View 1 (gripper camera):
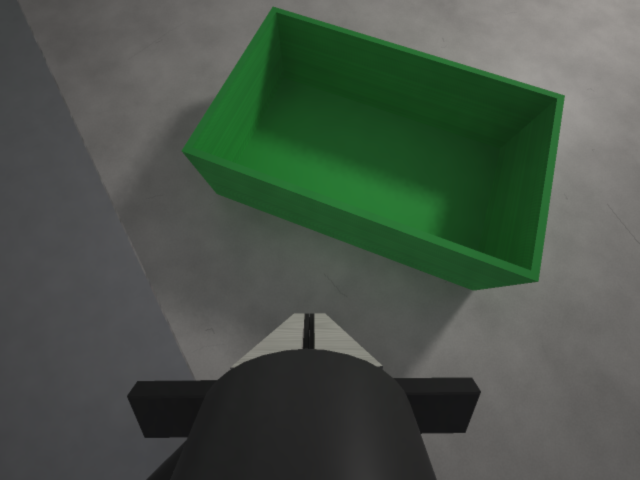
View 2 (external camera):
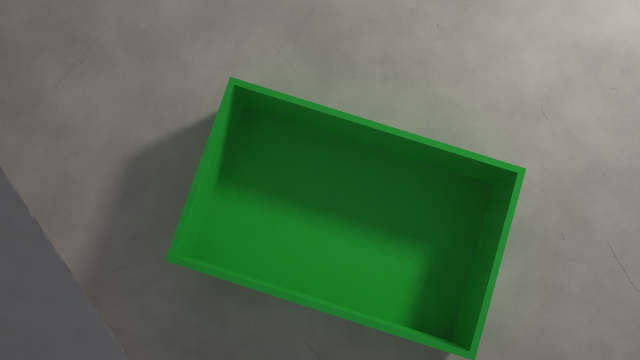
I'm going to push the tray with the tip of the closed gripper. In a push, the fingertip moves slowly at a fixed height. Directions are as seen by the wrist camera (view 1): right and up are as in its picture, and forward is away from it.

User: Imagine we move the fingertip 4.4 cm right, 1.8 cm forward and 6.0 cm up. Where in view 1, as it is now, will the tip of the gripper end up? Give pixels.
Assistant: (388, 202)

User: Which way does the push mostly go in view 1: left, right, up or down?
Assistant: up

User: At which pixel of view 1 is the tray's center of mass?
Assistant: (371, 156)

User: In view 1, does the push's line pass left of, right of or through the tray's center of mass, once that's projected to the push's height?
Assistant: Right of it

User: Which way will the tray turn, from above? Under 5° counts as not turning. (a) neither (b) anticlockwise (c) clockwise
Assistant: b

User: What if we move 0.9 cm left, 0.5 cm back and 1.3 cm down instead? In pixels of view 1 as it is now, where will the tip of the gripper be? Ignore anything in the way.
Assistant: (290, 347)

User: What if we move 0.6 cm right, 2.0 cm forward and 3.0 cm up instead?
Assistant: (321, 254)

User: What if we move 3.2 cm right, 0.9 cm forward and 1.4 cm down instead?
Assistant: (369, 336)

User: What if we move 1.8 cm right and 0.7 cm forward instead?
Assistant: (343, 312)

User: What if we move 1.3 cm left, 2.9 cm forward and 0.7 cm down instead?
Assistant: (290, 314)
